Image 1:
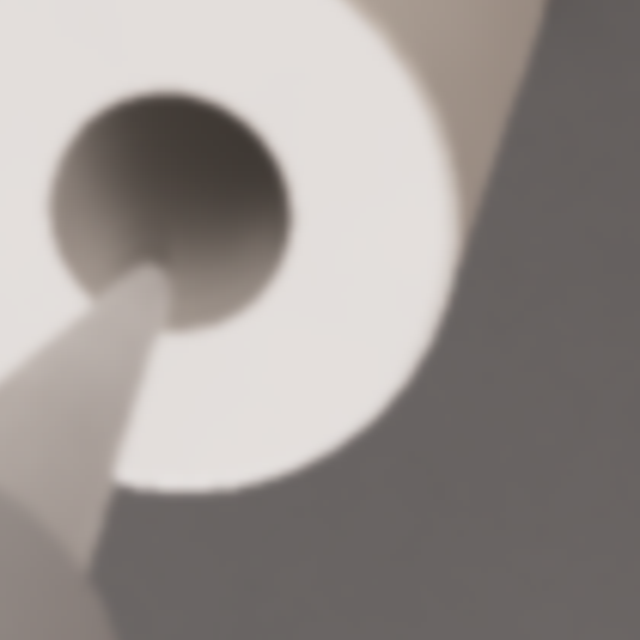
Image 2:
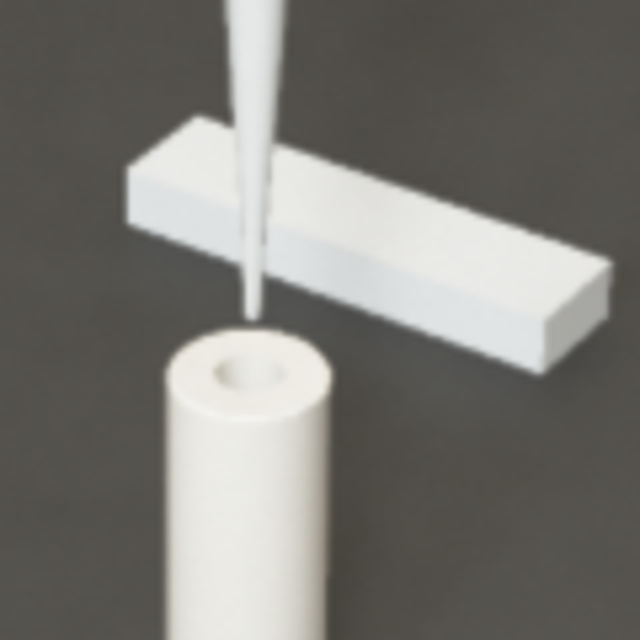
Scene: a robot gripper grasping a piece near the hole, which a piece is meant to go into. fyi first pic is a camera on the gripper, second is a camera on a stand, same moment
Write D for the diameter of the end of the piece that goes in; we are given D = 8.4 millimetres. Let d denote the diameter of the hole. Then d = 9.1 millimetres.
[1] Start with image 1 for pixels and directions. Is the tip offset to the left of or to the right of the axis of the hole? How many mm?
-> right, 0.4 mm
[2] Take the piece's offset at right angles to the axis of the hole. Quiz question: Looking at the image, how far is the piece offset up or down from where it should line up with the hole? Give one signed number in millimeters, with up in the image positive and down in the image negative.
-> -0.7 mm
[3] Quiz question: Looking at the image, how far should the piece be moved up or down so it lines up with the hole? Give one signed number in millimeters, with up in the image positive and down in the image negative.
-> +0.7 mm
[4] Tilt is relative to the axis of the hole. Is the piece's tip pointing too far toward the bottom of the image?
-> Yes
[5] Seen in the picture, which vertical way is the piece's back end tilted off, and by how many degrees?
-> Up, 2°
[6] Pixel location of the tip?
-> (148, 290)
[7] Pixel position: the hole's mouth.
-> (170, 212)
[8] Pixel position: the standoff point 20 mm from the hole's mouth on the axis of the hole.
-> (94, 344)
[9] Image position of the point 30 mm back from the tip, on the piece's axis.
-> (16, 483)
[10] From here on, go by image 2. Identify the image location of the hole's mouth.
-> (249, 373)
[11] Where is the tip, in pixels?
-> (252, 315)
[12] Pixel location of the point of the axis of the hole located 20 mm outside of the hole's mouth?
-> (250, 241)
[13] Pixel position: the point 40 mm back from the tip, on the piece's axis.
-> (256, 36)
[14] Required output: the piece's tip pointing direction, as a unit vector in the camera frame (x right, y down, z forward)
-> [0.00, 0.84, 0.55]
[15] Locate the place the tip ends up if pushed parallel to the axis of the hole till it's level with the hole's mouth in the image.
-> (252, 376)
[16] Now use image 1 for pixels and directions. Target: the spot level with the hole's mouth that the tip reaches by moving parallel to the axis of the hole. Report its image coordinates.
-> (181, 231)
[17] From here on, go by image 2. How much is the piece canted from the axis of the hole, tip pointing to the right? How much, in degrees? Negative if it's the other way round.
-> 0
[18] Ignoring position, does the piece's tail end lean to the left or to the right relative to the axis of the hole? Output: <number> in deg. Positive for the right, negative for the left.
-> 0
